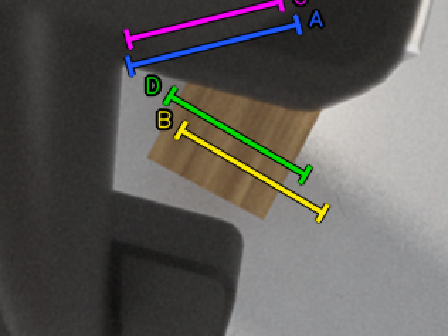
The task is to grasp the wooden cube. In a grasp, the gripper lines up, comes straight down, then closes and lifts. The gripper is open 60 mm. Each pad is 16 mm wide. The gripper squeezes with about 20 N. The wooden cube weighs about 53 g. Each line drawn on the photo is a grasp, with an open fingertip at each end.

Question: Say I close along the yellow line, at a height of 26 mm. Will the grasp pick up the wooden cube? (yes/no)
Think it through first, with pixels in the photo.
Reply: Open fingertips: (181, 130) and (322, 212)
Way in: a finger hits the wooden cube at (163, 148).
Answer: no
